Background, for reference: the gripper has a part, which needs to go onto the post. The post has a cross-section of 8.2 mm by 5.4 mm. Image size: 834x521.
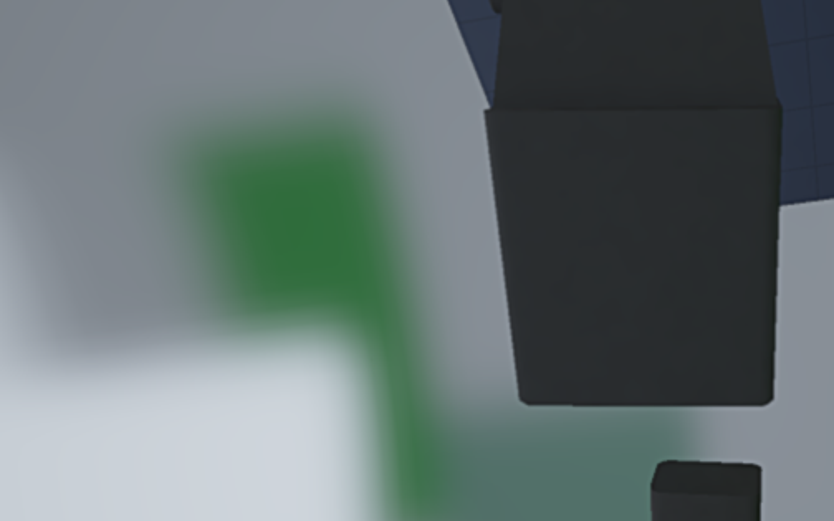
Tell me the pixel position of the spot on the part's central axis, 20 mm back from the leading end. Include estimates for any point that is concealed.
(641, 60)
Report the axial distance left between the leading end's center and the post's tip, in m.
0.009 m
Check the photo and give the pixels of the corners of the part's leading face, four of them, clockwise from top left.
(557, 331), (766, 331), (774, 409), (515, 408)
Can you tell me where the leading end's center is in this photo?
(653, 366)
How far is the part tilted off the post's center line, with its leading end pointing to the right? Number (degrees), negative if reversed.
1
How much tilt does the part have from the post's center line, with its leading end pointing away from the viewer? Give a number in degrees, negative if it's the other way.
4
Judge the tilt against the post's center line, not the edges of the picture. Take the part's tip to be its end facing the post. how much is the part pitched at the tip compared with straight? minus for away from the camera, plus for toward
-4°
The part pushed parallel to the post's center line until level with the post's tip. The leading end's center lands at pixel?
(657, 477)
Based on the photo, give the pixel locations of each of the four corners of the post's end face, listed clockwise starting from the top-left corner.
(658, 459), (762, 463), (761, 497), (647, 492)
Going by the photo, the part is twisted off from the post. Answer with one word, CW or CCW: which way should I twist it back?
CW
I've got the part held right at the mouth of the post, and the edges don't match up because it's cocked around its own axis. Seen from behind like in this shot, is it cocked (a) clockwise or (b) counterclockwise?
b
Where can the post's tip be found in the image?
(707, 477)
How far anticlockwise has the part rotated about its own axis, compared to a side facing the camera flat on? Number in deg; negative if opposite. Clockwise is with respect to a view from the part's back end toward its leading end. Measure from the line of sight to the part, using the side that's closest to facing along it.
-6
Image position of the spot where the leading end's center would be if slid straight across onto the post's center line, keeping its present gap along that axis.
(706, 365)
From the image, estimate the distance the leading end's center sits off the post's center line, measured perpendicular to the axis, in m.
0.004 m
